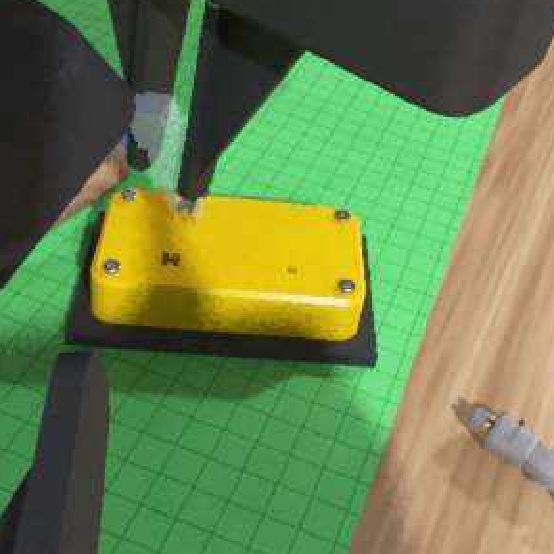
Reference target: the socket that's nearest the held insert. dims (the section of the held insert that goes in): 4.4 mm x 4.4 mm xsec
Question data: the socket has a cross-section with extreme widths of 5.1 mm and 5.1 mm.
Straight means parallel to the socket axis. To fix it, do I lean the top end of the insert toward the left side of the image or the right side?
Right side

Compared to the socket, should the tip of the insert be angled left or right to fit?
Left.

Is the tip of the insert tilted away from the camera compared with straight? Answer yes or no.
yes

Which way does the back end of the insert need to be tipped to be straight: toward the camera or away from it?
The back end needs to be tipped away from the camera.

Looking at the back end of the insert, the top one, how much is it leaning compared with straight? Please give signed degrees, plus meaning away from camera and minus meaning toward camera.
-8°

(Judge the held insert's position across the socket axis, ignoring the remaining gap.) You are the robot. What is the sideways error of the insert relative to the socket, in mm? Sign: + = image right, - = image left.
+5.1 mm

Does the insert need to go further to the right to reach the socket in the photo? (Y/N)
N

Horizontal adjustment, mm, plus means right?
-5.1 mm
